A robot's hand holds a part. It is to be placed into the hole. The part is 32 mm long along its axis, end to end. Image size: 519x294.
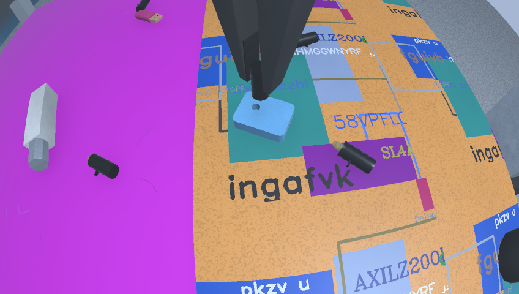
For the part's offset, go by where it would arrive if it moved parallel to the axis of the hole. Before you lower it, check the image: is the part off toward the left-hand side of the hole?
No
